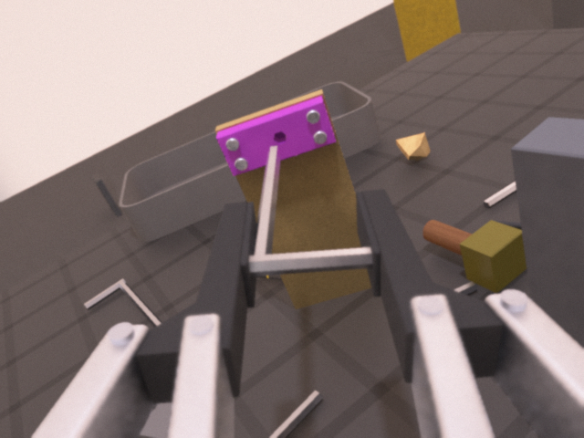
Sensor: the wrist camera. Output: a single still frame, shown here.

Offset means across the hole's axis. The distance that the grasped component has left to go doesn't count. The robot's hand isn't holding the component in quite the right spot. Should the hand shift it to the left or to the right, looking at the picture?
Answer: It should shift it to the right.

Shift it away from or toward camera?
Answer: Away

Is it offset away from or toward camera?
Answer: Toward

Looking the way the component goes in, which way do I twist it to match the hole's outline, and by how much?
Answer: Counterclockwise, 14°

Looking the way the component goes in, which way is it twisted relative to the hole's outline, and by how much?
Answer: Clockwise, 14°

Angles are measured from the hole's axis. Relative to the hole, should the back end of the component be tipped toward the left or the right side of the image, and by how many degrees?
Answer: Toward the right side, 2 degrees

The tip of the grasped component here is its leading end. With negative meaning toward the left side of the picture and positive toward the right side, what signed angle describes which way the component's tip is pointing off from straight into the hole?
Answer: +2°

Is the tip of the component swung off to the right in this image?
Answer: Yes.
